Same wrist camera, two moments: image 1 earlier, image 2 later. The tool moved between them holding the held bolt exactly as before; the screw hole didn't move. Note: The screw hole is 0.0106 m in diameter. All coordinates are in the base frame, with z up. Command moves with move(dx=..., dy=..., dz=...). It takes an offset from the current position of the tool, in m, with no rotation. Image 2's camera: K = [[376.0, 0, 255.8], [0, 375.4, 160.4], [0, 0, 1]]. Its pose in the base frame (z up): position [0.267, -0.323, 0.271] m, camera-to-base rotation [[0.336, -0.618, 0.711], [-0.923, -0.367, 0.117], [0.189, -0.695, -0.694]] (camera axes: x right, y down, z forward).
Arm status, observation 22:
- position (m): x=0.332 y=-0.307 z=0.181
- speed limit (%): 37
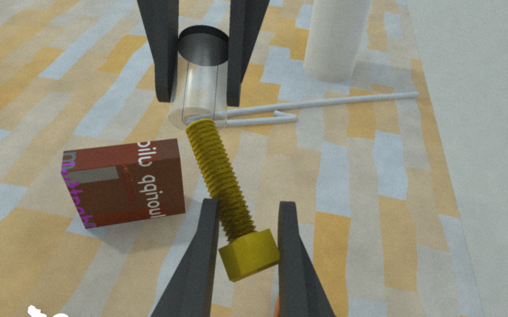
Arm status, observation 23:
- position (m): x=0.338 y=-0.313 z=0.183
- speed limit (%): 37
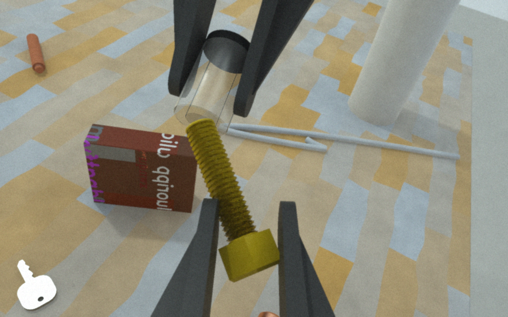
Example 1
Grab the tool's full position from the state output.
x=0.338 y=-0.313 z=0.183
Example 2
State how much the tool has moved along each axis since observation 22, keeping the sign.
x=0.006 y=-0.006 z=0.002
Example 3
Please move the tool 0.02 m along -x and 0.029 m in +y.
move(dx=-0.020, dy=0.029, dz=0.000)
